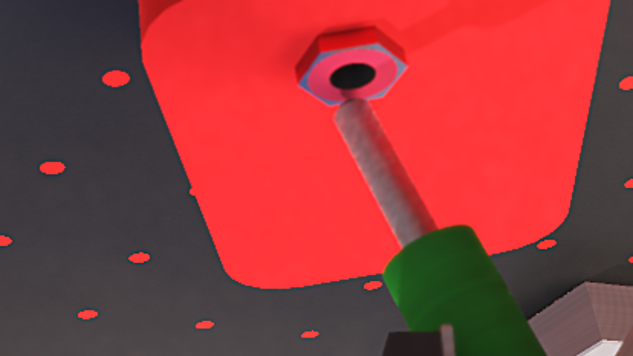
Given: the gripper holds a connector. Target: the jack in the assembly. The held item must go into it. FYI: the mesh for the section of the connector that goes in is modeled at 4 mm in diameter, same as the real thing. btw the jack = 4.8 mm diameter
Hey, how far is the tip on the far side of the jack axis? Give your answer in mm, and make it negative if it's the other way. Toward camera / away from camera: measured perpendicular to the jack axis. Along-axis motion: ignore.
+3.5
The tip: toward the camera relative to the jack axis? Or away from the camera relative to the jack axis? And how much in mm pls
away, 3.5 mm
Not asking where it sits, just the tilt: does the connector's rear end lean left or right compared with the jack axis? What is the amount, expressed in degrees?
right, 15.7°
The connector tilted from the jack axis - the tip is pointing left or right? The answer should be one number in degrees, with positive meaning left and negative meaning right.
+15.7
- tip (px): (349, 107)
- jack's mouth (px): (352, 76)
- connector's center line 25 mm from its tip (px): (464, 319)
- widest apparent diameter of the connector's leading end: 27 px
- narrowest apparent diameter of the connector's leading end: 14 px
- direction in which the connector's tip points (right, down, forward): [-0.41, -0.75, 0.52]
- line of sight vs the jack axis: 56.3°
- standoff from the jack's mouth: 1.3 mm
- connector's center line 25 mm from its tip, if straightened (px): (391, 340)
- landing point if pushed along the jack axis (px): (347, 96)
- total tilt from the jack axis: 15.7°
